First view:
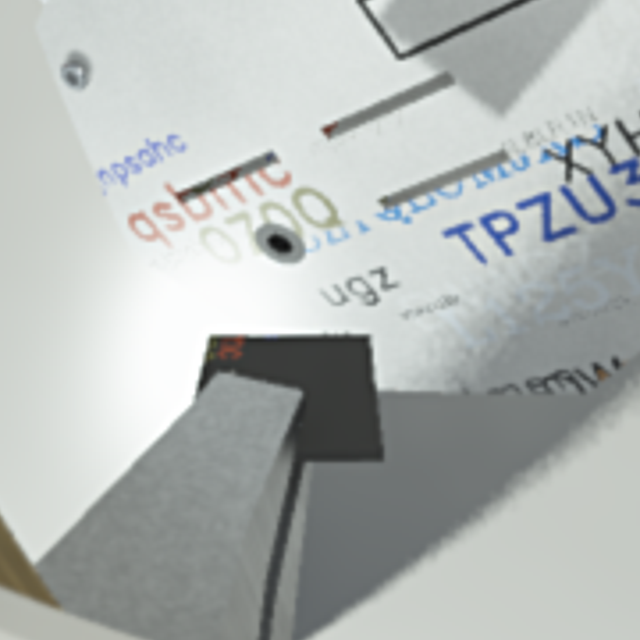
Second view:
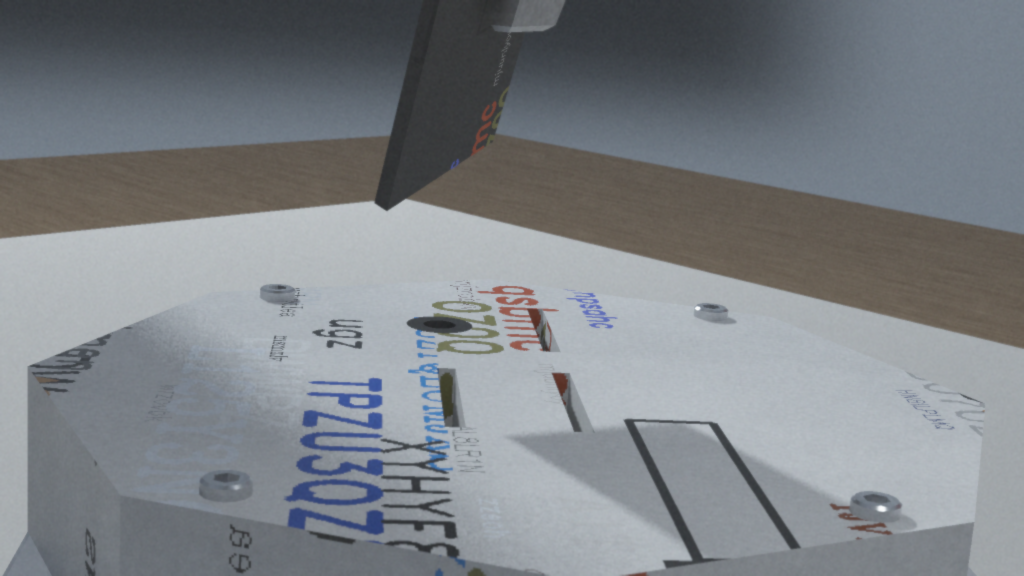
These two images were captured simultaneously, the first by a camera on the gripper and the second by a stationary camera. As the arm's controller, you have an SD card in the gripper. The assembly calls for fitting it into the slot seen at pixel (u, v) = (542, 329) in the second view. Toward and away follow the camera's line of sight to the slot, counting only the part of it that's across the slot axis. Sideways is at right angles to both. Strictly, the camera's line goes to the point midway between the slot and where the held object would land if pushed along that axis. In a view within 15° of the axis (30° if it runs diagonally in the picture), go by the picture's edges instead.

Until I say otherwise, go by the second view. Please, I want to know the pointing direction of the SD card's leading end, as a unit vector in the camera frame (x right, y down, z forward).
[-0.24, 0.74, 0.63]

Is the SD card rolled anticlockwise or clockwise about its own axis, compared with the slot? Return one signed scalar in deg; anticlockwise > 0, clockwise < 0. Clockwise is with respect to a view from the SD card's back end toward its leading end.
-35

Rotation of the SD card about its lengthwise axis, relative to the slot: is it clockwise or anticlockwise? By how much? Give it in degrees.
clockwise, 35°

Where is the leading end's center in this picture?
[435, 172]

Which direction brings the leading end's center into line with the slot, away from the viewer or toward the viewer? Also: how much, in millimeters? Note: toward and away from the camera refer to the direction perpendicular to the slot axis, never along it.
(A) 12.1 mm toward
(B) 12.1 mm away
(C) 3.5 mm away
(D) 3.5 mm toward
B

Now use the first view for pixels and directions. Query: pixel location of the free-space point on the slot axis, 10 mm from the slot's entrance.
[200, 218]

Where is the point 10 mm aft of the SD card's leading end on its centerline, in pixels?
[287, 371]

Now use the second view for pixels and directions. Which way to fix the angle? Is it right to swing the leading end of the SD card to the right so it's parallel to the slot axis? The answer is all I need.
yes

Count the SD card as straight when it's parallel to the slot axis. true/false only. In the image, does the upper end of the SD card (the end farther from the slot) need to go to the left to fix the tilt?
true

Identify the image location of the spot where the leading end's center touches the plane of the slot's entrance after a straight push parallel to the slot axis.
[426, 344]

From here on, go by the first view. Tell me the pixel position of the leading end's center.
[289, 340]

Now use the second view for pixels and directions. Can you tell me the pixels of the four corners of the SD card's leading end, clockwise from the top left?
[373, 204], [480, 135], [492, 142], [386, 212]

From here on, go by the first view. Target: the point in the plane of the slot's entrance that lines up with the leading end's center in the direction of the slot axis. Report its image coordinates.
[335, 236]

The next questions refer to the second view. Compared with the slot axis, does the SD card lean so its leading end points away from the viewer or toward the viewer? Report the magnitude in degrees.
away, 27°

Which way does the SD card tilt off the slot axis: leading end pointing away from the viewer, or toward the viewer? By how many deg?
away, 27°

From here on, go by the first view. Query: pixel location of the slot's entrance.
[224, 178]

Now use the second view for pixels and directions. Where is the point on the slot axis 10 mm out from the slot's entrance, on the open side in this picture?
[547, 260]

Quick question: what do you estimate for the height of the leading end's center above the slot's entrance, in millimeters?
23.4 mm

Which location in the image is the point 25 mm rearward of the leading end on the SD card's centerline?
[478, 11]
